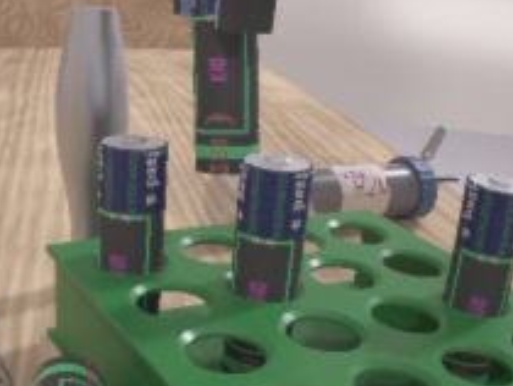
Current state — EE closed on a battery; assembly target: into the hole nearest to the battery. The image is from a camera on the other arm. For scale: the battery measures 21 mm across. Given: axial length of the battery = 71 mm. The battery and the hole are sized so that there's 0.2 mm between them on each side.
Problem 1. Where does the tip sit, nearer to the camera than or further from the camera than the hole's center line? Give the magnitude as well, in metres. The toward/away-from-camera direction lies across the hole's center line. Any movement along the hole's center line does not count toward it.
Can't tell exactly from this view: probably between 0.0010 m nearer and 0.0100 m further. A closer look or another angle would help.
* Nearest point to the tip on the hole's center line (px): (220, 171)
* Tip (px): (227, 171)
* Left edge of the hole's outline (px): (183, 245)
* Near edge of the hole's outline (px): (213, 260)
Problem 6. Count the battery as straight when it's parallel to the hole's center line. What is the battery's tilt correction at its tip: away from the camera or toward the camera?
The tip needs 9° away from the camera.
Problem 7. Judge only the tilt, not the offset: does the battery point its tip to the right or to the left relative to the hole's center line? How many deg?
Right, 5 deg
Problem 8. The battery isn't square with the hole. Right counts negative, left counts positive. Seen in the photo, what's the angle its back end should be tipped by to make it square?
-5°
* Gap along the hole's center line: 0.0268 m
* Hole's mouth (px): (214, 248)
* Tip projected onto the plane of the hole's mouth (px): (221, 248)
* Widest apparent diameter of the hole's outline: 63 px
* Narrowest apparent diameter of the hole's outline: 23 px
